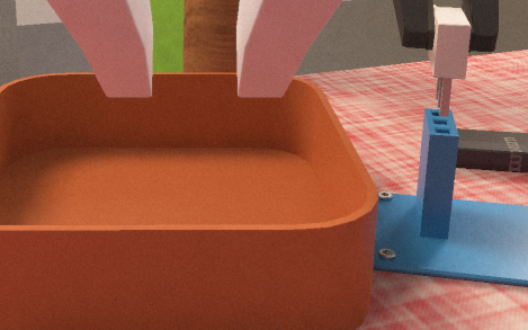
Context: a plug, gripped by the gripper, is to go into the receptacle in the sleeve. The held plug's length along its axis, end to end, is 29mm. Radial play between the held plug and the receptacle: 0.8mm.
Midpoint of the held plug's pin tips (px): x=441, y=106
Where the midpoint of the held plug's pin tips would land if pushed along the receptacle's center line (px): x=440, y=121
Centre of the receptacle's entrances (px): x=441, y=121
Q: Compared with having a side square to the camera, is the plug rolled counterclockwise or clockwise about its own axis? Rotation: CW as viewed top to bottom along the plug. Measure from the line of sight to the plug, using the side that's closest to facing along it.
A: Counterclockwise
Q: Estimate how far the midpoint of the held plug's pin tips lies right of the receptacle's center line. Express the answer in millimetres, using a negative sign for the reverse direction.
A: 0
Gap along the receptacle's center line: 5 mm
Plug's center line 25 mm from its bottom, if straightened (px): x=449, y=28
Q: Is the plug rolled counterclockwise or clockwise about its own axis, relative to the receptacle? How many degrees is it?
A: 0 degrees
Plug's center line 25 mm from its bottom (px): x=449, y=28
